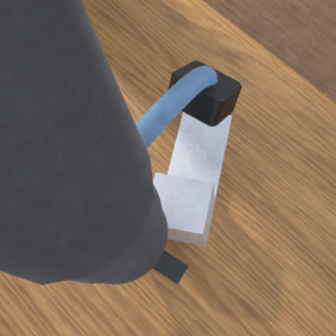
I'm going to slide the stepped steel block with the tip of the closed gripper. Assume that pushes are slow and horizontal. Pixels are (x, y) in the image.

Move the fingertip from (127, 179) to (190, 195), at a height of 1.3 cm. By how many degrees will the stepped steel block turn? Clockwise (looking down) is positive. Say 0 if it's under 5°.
0
